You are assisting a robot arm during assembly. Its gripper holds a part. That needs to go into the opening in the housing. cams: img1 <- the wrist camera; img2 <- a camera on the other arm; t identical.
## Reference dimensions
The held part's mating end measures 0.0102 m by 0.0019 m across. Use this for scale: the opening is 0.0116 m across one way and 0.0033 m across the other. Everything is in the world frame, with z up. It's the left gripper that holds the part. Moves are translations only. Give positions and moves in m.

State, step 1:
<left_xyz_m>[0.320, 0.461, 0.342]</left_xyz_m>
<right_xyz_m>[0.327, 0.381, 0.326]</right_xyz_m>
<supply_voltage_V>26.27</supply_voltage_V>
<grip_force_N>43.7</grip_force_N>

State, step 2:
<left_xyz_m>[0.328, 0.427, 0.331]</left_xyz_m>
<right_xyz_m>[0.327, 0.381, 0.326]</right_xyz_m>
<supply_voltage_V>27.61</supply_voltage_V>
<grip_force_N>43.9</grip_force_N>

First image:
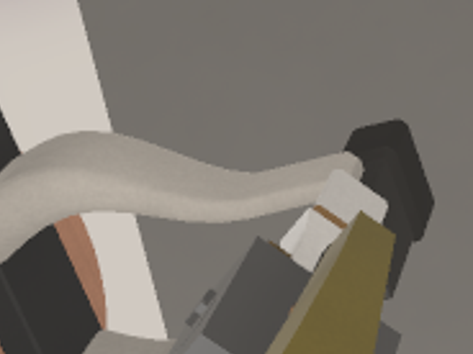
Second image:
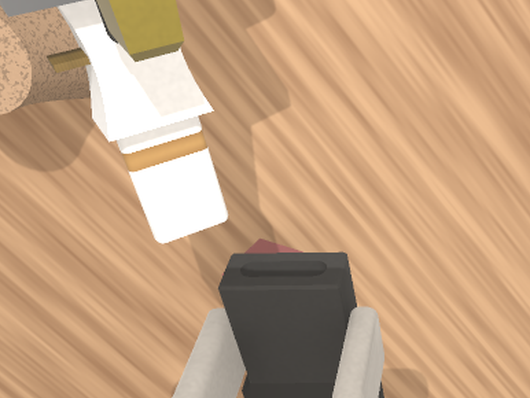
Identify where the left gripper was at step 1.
[0.320, 0.461, 0.342]
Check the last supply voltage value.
27.61 V
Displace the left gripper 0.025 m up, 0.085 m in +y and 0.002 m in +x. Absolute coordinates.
[0.330, 0.512, 0.356]
